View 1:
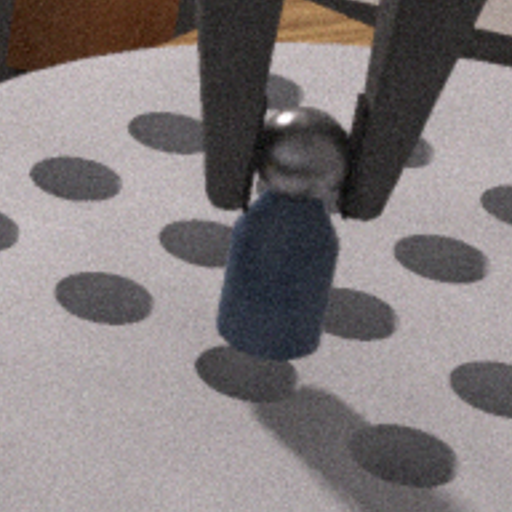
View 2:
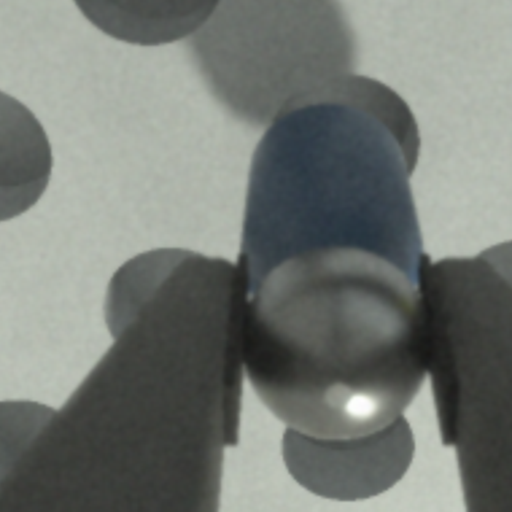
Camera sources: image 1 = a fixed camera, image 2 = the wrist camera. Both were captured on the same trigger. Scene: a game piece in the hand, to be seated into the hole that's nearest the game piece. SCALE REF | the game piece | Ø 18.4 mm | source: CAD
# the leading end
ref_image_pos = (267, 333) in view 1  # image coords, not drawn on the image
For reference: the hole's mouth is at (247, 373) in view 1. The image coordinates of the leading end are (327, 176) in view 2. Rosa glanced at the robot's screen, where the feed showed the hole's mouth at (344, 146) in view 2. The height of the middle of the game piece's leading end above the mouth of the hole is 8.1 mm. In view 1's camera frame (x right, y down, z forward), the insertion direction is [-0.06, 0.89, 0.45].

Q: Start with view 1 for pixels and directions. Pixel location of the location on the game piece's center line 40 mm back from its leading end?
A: (306, 134)
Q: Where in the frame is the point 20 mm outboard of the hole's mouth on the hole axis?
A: (266, 276)
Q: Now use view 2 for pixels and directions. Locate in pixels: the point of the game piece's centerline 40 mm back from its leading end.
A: (337, 367)
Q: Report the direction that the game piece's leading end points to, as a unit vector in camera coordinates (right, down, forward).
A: [0.00, -0.40, 0.92]
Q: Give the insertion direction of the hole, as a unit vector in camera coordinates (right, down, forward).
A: [0.00, -0.40, 0.92]
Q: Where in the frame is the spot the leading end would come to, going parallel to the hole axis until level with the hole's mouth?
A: (326, 150)
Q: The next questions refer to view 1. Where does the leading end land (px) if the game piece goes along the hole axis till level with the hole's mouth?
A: (260, 372)
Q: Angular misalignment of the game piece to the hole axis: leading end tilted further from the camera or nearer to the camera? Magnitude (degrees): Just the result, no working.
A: 0.0°
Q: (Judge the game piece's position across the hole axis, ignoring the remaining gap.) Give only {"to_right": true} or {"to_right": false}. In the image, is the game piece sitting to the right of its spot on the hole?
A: {"to_right": true}
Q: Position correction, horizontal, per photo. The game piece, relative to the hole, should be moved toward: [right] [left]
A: Left
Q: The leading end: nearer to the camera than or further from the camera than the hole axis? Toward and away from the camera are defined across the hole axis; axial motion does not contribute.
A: further
